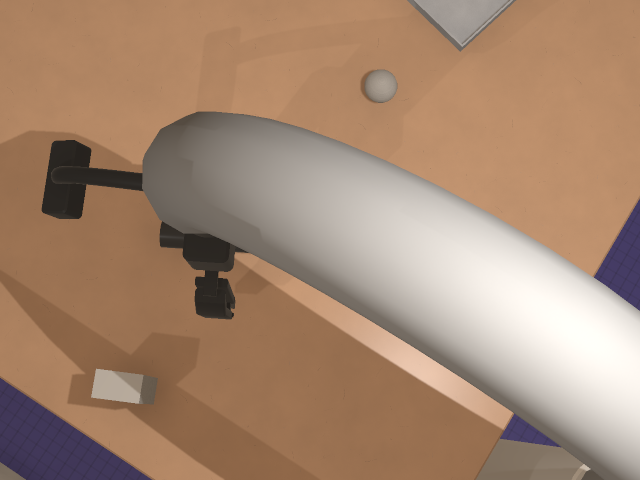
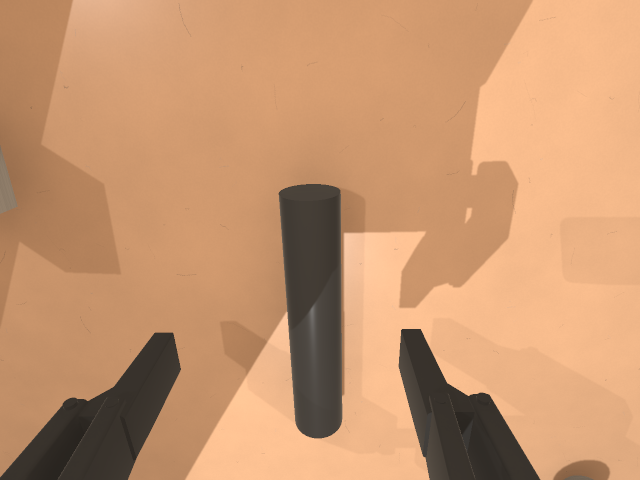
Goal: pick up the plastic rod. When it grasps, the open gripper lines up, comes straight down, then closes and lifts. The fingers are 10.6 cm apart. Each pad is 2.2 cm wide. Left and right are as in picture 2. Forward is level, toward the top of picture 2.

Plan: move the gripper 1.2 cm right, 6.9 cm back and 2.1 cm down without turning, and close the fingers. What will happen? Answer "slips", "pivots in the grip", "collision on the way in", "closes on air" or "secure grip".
secure grip
